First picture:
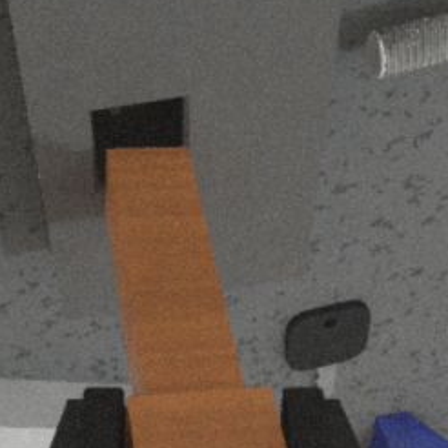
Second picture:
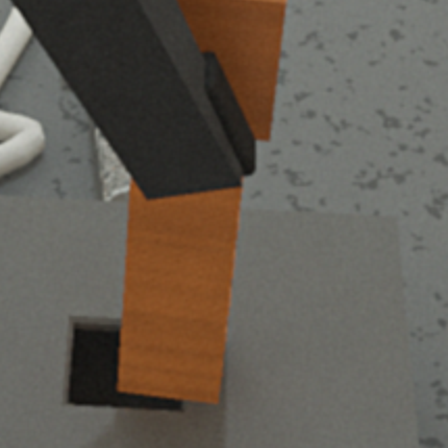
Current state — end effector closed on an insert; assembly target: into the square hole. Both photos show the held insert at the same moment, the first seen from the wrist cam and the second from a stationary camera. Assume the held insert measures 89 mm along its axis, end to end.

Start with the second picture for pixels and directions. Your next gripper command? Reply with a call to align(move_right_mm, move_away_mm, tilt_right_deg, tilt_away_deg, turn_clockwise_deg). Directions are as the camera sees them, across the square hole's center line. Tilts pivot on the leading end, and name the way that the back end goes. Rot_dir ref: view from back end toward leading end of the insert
align(-7.5, -0.5, 0, 5, -5)

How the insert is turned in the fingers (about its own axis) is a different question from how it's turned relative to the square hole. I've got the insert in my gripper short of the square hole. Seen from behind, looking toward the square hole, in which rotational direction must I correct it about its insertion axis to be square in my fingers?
Counter-clockwise

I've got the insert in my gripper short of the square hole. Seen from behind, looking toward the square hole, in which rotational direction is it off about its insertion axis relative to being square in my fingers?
Clockwise

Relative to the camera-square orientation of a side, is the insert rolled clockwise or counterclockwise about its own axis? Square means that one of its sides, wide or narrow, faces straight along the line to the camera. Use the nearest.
clockwise
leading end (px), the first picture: (145, 180)
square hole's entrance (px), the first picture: (140, 145)
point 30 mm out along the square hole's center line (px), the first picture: (176, 250)
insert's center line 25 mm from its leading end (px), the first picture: (162, 268)
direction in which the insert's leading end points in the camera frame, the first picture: [-0.15, -0.80, 0.58]
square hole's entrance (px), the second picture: (126, 362)
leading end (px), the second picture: (173, 357)
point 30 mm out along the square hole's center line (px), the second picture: (133, 225)
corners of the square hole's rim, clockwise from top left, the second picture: (73, 319), (183, 325), (182, 408), (66, 401)
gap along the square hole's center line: 1.4 mm
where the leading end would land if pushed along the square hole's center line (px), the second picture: (173, 363)
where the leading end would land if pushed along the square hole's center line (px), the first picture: (144, 176)
